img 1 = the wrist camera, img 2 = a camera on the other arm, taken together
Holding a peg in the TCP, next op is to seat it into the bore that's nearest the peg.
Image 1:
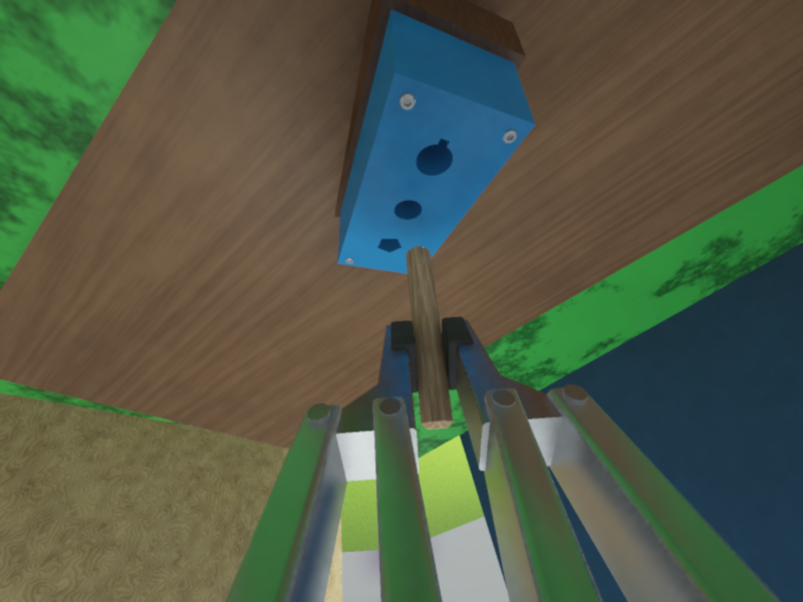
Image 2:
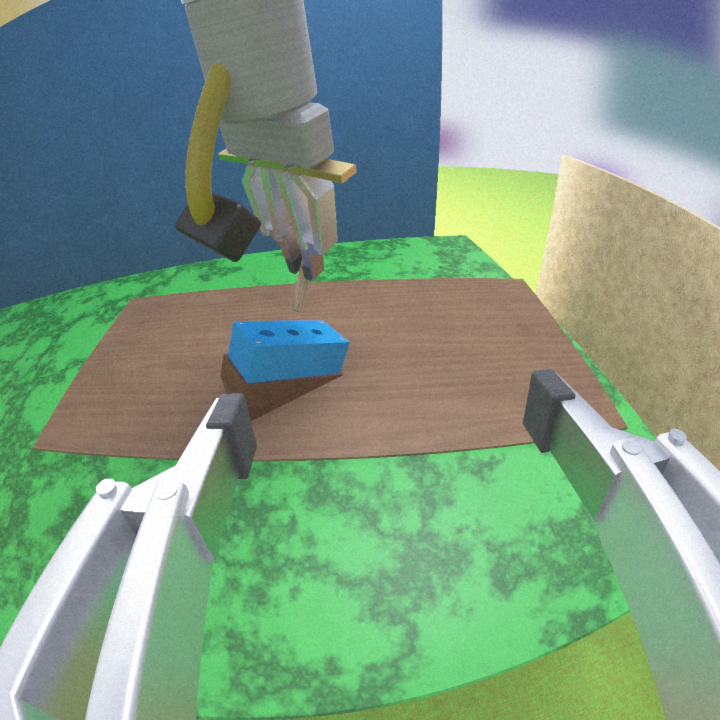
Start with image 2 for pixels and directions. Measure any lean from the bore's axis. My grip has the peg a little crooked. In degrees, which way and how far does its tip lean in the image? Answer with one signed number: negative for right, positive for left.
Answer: -2°
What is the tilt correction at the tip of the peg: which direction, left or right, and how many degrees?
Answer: Left, 2°
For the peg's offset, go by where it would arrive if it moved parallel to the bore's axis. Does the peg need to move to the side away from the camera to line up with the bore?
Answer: No
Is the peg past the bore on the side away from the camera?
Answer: Yes
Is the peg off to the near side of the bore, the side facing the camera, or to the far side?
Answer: far
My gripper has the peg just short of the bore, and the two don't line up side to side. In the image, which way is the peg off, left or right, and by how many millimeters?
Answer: Left, 1.6 mm
